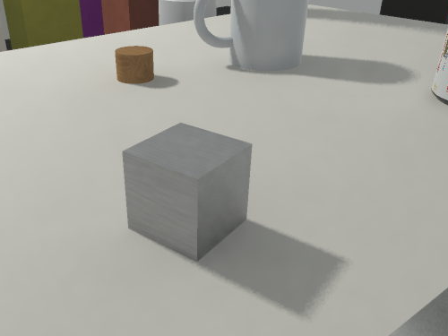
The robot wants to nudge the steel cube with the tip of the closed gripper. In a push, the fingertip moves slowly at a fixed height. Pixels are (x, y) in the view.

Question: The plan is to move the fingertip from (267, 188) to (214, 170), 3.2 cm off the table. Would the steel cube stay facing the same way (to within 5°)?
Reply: Yes

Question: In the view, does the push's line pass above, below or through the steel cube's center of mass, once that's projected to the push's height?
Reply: Through it

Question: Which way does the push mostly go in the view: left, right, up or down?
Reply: left
